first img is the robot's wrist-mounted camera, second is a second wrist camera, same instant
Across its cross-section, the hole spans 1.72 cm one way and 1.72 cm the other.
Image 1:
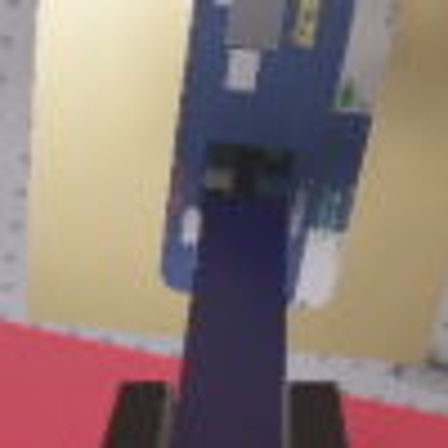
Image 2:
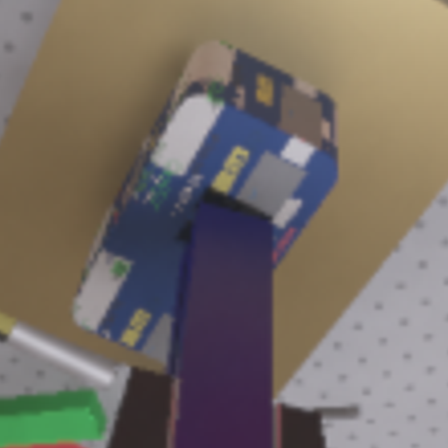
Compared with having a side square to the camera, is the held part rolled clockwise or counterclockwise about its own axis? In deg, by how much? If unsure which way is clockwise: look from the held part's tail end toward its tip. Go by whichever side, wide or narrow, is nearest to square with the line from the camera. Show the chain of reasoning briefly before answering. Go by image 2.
Across its tip, its midline runs from [190, 232] to [260, 251]
Square to the camera, that would run from [188, 239] to [262, 244]
So it's rolled about 13° clockwise
Answer: clockwise, 13°
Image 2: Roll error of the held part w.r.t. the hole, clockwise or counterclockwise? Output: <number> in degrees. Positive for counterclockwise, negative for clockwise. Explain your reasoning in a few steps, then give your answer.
Across its tip, its midline runs from [190, 232] to [260, 251]
Matched to the hole, that would run from [192, 227] to [258, 256]
So it's rolled about 10° counterclockwise
Answer: 10
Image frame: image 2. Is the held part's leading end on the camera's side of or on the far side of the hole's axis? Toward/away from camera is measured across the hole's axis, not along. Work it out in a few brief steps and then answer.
Image 2: tip at [225, 241], hole at [224, 230]
Image 1: tip at [246, 232], hole at [245, 184]
Let g be the gap along the axis, d the offset away from image 2's camera, and s the offset to the right in image 2
s ≈ 0.6 mm
In image 2 it looks 2.6 mm out along the axis: 0.58 g + 0.82 d = 2.6
In image 1 it looks 10.0 mm out along the axis: 0.47 g - 0.86 d + 0.21 s = 10.0
Solving: g = 11.7 mm, d = -5.1 mm
Answer: camera's side
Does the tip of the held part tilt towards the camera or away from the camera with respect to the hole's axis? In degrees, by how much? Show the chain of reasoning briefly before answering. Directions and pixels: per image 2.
Tip at [225, 241]
50 mm back along its center line: [215, 390]
If it were straight, that would be at [203, 398]
The difference has a component of 8.7 px towards the camera
At about 3.79 px/mm, that's 8.7 / 3.79 = 2.3 mm
Its tail end leans asin(2.3 / 50) = 3° that way, so its tip points away from the camera
Answer: away, 3°
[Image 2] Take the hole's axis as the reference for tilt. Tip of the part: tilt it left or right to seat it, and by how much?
Right by 2°
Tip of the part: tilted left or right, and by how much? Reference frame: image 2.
Left by 2°
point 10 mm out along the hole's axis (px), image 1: [244, 207]
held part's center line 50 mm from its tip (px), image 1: [234, 397]
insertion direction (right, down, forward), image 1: [-0.04, -0.61, 0.79]
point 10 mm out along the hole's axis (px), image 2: [221, 254]
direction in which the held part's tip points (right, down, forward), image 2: [-0.01, -0.65, 0.76]
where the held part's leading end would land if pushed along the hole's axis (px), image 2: [229, 213]
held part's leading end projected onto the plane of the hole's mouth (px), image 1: [247, 205]
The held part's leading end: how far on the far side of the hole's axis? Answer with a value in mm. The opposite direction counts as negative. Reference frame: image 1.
5.1
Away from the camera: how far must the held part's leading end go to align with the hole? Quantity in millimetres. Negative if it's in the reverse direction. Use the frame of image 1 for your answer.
-5.1
